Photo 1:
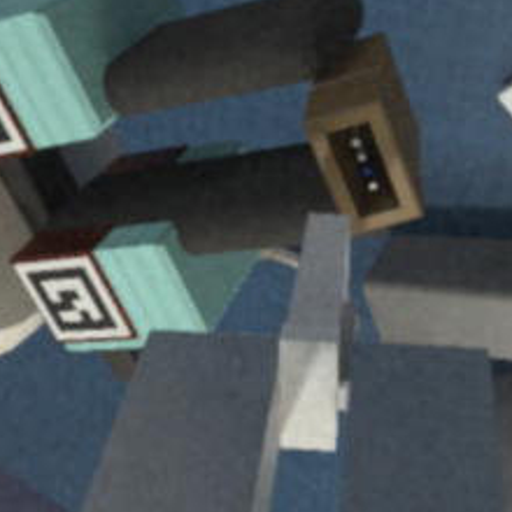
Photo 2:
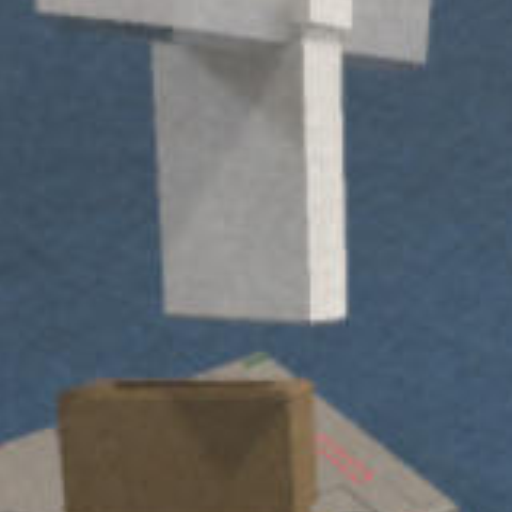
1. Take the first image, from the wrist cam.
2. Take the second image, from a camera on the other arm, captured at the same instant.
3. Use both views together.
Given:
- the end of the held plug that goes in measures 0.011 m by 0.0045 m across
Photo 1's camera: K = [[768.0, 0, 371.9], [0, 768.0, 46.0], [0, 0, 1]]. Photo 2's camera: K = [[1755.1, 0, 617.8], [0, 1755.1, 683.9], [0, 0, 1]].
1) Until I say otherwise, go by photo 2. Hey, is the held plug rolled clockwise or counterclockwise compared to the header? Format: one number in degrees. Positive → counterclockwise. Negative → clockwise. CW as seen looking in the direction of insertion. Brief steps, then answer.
Across its tip, its midline runs from (185, 315) to (329, 323)
Matched to the header, that would run from (172, 317) to (339, 321)
So it's rolled about 21° clockwise
So: -21
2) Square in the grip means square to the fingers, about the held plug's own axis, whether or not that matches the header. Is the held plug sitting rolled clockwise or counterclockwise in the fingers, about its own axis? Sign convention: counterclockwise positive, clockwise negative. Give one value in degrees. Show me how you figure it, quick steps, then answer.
Across its tip, its midline runs from (185, 315) to (329, 323)
Square in the fingers, that would run from (185, 315) to (329, 323)
So it's rolled about 0°
So: 0
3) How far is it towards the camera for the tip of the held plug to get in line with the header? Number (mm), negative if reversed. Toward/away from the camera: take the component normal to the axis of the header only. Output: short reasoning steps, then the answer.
Photo 2: tip at (256, 319), header at (188, 384)
Photo 1: tip at (329, 254), header at (364, 171)
Let g be the gap along the axis, d the offset away from photo 2's camera, and s the offset to the right in photo 2
s ≈ 4.7 mm
In photo 2 it looks 4.2 mm out along the axis: 1.0 g + 0.09 d = 4.2
In photo 1 it looks -3.1 mm across the axis (right is positive): 0.81 d + 0.59 s = -3.1
Solving: g = 4.9 mm, d = -7.3 mm
So: -7.3
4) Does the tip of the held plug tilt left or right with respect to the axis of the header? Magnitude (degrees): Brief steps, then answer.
Tip at (256, 319)
10 mm back along its center line: (250, 161)
If it were straight, that would be at (247, 161)
The difference has a component of 2.5 px right
At about 15.83 px/mm, that's 2.5 / 15.83 = 0.2 mm
Its rear end leans asin(0.2 / 10) = 1° that way, so its tip points left
So: Left, 1°
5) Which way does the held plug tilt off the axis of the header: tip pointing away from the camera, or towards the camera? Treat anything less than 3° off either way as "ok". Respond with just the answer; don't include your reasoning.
ok
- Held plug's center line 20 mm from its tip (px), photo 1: (308, 396)
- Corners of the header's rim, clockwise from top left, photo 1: (324, 134), (368, 120), (402, 207), (359, 219)
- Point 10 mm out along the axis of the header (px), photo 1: (359, 220)
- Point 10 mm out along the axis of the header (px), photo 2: (178, 237)
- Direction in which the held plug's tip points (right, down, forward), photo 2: [-0.02, 0.96, 0.28]
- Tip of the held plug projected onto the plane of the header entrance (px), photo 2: (260, 393)
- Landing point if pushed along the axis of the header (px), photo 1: (332, 229)
